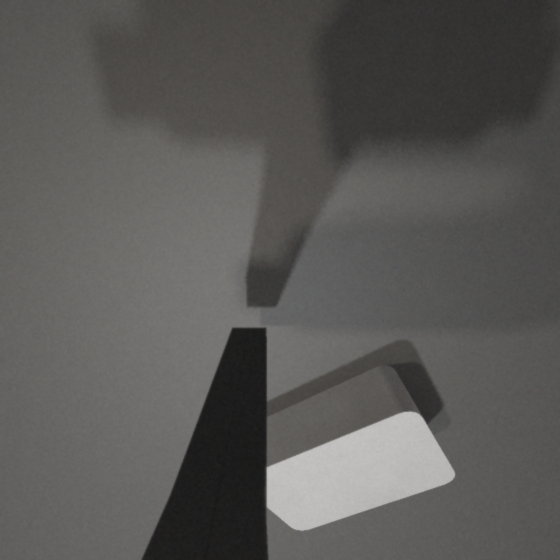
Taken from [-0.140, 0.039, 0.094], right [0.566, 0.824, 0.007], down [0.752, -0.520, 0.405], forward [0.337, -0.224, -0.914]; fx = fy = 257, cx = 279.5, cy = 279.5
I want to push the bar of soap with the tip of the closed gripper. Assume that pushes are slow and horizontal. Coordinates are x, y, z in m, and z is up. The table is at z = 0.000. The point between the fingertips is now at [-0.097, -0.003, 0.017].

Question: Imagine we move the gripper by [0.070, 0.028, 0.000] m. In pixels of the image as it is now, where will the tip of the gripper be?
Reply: [398, 417]

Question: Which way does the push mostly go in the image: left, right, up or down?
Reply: right

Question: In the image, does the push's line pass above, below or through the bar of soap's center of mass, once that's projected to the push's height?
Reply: Above it

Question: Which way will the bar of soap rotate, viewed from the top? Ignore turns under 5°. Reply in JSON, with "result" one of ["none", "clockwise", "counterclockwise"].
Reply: {"result": "clockwise"}
